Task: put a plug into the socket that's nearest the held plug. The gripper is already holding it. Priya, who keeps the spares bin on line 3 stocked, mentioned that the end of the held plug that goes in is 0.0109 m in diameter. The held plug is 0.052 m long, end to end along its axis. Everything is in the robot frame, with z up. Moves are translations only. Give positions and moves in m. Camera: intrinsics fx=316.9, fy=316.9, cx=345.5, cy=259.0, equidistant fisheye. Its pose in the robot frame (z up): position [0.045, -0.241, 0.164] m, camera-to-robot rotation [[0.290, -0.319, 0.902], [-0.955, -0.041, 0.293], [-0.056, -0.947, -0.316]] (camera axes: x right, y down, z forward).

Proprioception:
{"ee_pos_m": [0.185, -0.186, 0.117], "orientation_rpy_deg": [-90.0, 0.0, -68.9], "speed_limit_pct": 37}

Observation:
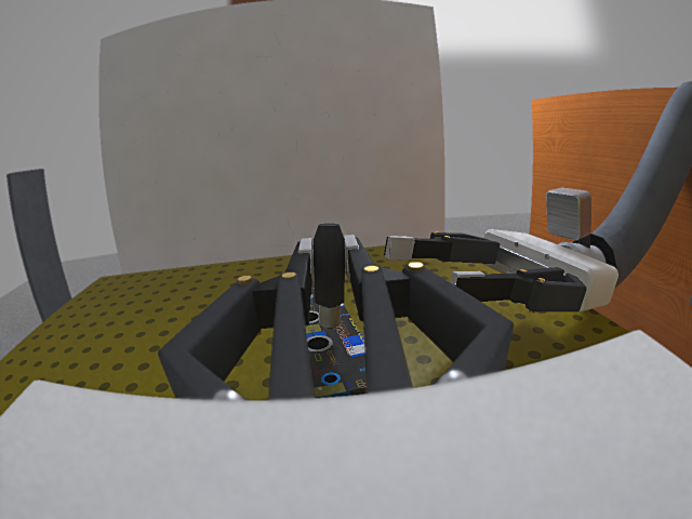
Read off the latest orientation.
[-90.0, 0.0, -68.9]
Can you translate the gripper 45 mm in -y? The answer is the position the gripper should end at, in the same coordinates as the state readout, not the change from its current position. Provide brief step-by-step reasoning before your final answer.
Now at [0.185, -0.186, 0.117]
Move by [0.000, -0.045, 0.000]
x: 0.185 + 0.000 = 0.185
y: -0.186 - 0.045 = -0.231
z: 0.117 + 0.000 = 0.117
Final answer: [0.185, -0.231, 0.117]
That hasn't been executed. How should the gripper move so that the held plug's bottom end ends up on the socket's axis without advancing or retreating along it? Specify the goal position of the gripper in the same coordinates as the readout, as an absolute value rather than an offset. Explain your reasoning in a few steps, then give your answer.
Now at [0.185, -0.186, 0.117]
Move by [-0.005, 0.005, 0.000]
x: 0.185 - 0.005 = 0.180
y: -0.186 + 0.005 = -0.181
z: 0.117 + 0.000 = 0.117
Final answer: [0.180, -0.181, 0.117]
